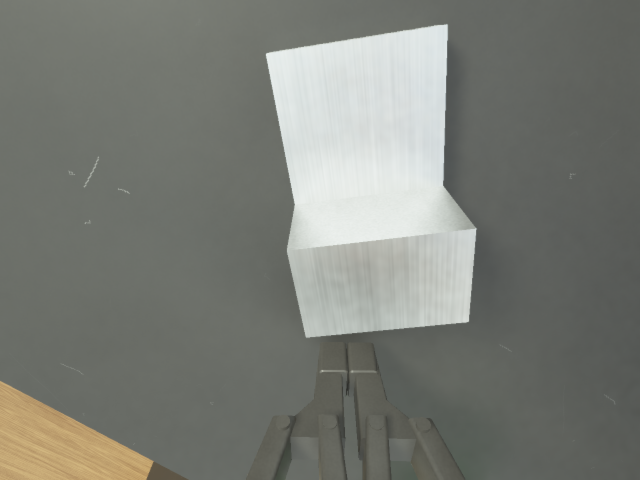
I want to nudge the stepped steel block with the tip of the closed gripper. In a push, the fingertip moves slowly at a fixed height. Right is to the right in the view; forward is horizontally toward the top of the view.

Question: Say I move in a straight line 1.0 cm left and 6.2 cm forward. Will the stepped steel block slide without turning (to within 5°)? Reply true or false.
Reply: false
